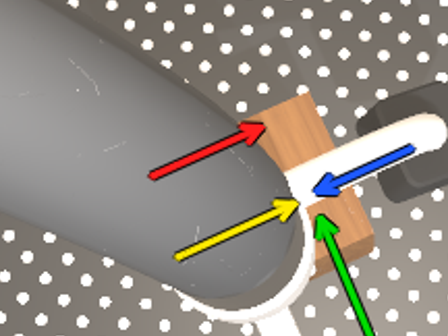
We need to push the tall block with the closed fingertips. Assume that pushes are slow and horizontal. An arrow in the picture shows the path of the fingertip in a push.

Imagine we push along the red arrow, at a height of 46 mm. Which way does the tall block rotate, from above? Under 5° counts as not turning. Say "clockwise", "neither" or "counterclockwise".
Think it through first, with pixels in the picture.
The push goes from (152, 176) to (260, 127).
In the picture, it goes mostly right.
The center of mass is at (307, 191).
The push's line passes above the center of mass.
Pushing right, above the center of mass, turns it clockwise.
Answer: clockwise
